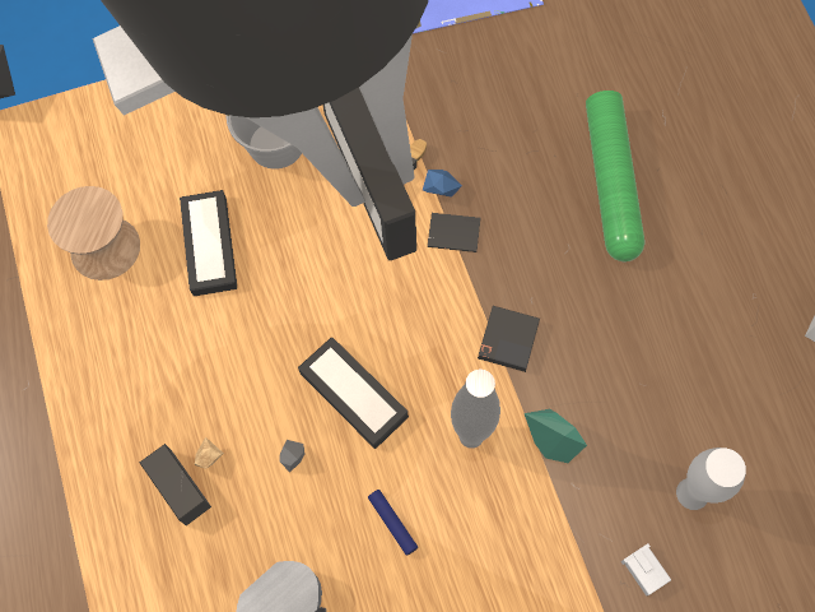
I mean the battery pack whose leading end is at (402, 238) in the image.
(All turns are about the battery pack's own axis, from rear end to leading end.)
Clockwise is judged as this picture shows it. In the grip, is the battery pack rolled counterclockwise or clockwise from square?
Clockwise

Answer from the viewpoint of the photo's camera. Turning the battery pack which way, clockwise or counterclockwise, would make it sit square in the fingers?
Counterclockwise

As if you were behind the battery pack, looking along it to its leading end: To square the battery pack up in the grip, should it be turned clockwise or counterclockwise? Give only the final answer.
Clockwise
